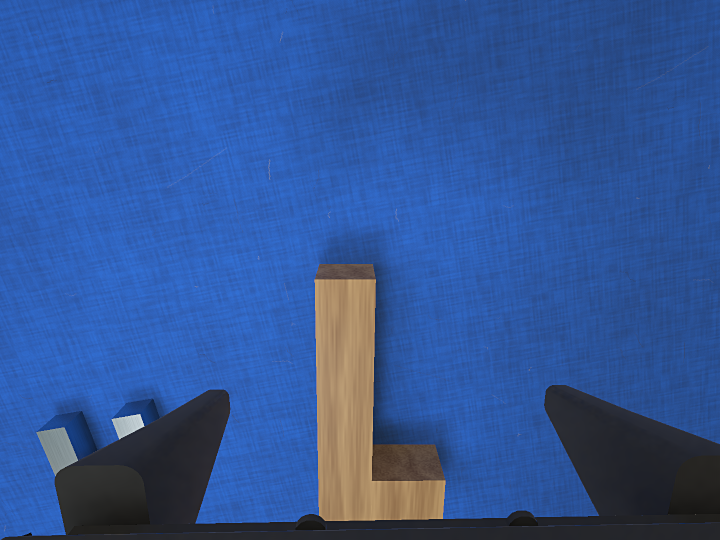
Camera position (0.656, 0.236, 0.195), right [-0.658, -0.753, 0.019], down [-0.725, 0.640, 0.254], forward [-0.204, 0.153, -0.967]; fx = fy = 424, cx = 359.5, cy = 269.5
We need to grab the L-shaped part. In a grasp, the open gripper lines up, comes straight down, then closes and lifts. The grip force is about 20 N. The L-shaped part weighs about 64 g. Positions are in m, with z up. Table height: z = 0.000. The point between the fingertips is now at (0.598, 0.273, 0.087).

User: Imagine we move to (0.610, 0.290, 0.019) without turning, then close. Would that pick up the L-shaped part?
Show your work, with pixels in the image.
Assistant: Open fingertips: (226, 321) and (431, 319)
Their height above the table: 0.019 m
Way in: clear.
The fingers overlap it by 0.008 m from their tips.
Width at the pads: 0.025 m
Once gripped, the pads press on it head-on.
Weight: about 64 g
Center of mass: (359, 416), 0.053 m horizontally from the middle of where it's gripped
The pads can hold that.
Answer: Yes

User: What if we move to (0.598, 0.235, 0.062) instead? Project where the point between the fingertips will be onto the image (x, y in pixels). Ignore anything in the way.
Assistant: (468, 291)
